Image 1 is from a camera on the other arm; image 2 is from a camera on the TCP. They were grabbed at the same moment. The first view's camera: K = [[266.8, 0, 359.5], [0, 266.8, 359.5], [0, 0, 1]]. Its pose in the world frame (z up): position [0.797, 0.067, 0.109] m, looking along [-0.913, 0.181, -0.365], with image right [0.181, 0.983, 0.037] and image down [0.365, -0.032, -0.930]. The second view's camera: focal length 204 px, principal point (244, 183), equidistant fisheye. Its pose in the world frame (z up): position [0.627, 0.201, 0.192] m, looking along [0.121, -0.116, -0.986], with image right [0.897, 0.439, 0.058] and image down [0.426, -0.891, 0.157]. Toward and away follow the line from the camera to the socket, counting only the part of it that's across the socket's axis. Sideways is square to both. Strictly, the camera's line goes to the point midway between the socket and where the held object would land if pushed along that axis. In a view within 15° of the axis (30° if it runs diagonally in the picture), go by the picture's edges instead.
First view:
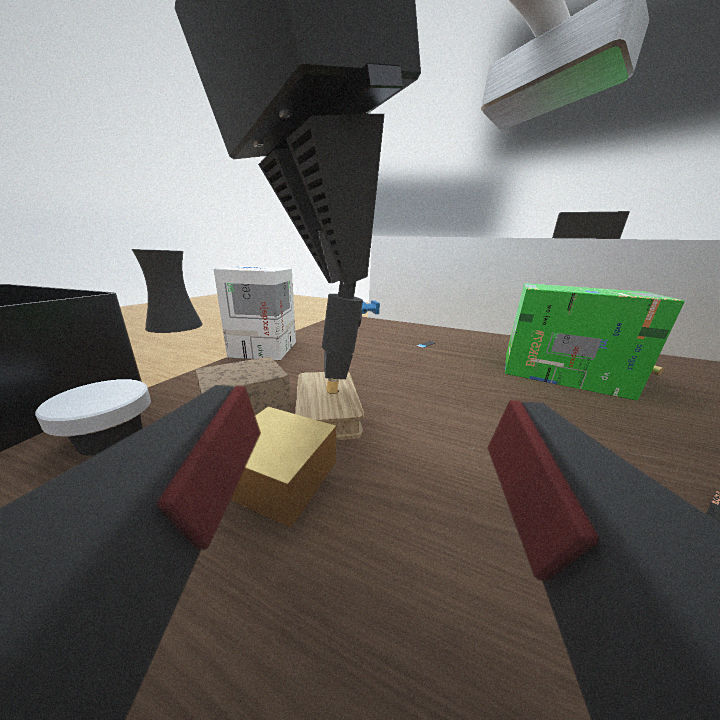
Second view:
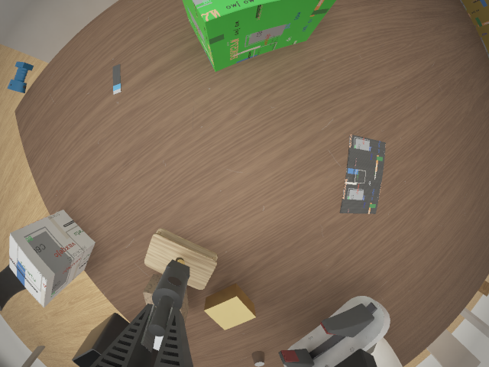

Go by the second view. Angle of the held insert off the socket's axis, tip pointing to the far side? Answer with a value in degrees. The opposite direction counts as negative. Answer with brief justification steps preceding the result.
If it were straight, the held insert would be seen about 34° from end-on
It's seen about 27° from end-on
Its rear end leans 34 - 27 = 7° to the near side, so its tip points to the far side
=> 7

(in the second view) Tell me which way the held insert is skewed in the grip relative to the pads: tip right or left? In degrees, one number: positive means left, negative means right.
7

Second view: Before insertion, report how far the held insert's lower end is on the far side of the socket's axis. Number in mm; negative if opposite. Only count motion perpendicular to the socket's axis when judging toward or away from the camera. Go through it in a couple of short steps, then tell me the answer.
The second view: tip at (180, 263), socket at (179, 261)
The first view: tip at (331, 390), socket at (333, 390)
Let g be the gap along the axis, d the offset away from the second view's camera, and s the offset to the right in the second view
s ≈ 1.7 mm
In the second view it looks 1.4 mm out along the axis: 0.56 g + 0.83 d - 0.01 s = 1.4
In the first view it looks 0.2 mm out along the axis: 0.88 g - 0.04 d - 0.47 s = 0.2
Solving: g = 1.2 mm, d = 0.9 mm
=> 0.9

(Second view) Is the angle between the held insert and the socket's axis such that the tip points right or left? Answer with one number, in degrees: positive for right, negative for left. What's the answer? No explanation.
-1

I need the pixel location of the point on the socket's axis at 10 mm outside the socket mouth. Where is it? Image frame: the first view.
(333, 378)

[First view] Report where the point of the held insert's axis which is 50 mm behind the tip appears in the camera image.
(341, 323)

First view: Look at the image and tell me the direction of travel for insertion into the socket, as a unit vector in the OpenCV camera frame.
[-0.04, 0.93, 0.36]

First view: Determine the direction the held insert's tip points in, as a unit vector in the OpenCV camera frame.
[-0.17, 0.92, 0.36]

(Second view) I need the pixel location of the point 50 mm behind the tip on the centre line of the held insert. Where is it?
(171, 288)

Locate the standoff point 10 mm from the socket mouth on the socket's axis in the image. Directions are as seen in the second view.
(177, 266)

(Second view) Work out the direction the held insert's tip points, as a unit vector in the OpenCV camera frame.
[-0.13, -0.05, 0.99]

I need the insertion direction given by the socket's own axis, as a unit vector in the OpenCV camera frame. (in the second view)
[-0.06, -0.16, 0.99]

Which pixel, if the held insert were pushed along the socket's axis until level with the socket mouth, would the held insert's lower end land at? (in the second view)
(181, 262)

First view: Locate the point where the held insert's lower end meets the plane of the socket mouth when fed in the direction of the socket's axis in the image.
(331, 392)

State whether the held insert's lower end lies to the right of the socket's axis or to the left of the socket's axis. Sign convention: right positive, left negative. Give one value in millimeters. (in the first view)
-0.9

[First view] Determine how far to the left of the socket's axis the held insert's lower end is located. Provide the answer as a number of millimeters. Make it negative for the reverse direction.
0.9
